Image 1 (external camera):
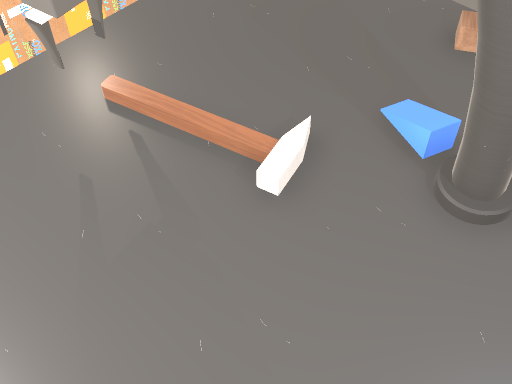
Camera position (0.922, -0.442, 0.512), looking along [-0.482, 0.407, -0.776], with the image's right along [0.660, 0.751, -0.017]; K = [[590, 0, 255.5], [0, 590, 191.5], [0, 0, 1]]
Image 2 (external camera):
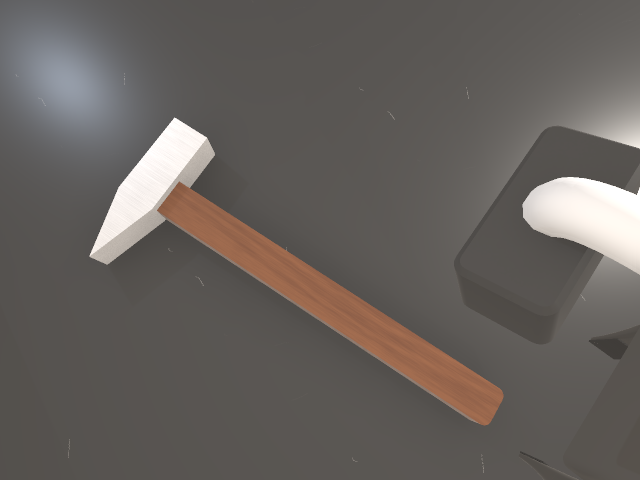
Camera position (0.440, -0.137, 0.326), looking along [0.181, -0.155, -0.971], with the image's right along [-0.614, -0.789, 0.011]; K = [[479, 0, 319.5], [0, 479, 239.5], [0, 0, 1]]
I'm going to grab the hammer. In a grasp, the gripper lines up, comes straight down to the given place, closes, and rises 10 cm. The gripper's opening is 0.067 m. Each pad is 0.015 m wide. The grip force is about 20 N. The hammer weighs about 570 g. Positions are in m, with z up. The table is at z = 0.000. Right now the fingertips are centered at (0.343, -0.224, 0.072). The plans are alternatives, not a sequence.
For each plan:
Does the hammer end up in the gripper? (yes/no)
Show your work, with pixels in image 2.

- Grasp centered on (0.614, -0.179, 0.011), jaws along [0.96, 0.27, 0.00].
Open fingertips: (177, 97) and (249, 149)
Their height above the table: 0.011 m
Way in: clear.
Between the pads: nothing. They close 0.008 m to the side of it.
Answer: no

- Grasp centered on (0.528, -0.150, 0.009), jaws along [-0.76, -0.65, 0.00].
Open fingertips: (202, 230) and (298, 250)
Their height above the table: 0.009 m
Way in: a finger hits the hammer at (196, 236).
Answer: no
